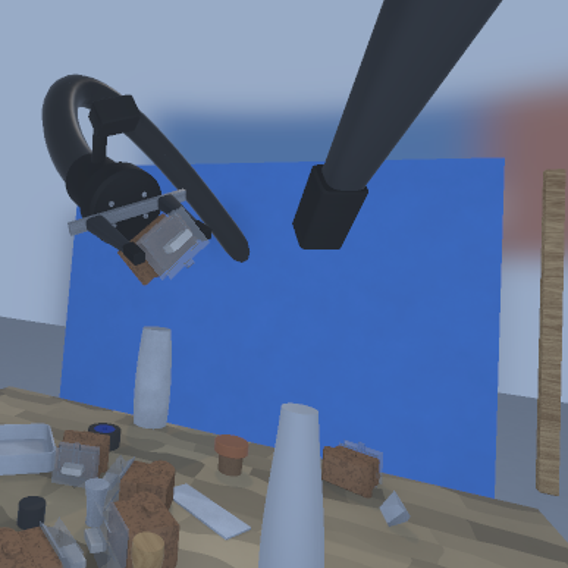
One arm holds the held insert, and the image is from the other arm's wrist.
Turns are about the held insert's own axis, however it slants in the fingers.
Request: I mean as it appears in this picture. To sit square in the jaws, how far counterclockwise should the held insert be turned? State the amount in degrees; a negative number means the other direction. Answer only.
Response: -21.0
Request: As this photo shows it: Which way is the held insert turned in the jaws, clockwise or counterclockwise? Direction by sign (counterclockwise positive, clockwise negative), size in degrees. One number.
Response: 21.0
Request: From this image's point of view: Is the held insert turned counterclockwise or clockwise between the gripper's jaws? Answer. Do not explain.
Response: counterclockwise
